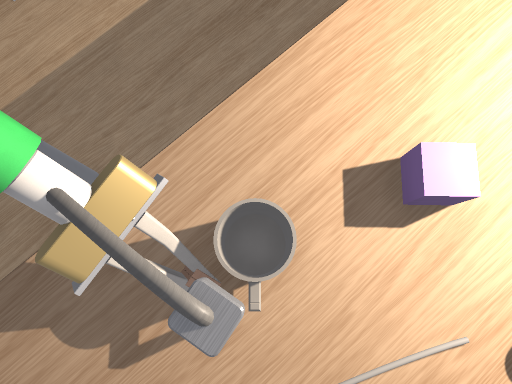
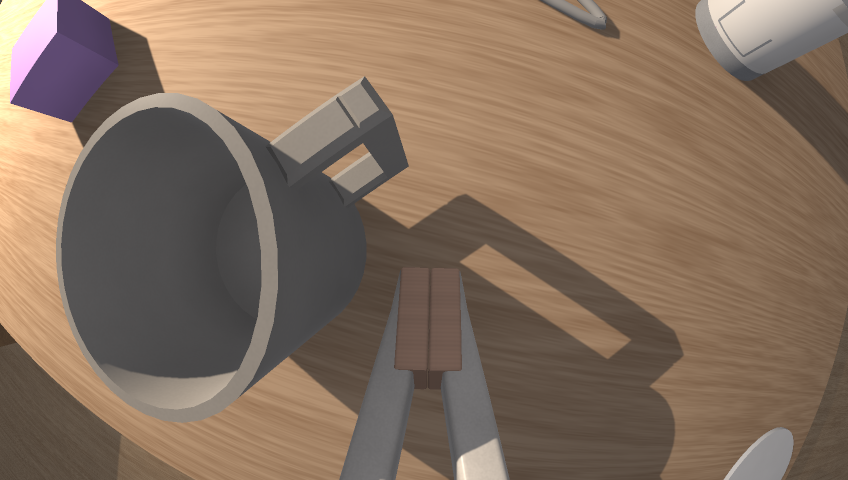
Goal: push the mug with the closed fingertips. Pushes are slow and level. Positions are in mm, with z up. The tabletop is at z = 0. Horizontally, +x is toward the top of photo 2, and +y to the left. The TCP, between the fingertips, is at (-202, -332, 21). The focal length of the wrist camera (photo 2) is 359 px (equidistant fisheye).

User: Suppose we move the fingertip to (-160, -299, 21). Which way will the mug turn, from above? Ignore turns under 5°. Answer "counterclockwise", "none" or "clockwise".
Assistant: counterclockwise
